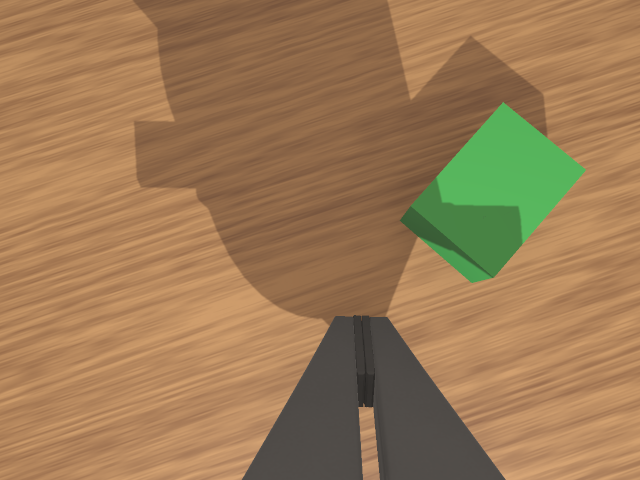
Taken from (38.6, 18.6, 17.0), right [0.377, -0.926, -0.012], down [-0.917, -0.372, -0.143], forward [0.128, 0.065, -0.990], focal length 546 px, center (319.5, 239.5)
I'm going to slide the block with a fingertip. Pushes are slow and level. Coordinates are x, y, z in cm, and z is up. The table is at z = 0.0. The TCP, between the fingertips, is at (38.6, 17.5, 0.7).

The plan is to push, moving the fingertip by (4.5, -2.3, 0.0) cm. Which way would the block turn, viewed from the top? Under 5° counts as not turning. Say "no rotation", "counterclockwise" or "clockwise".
counterclockwise
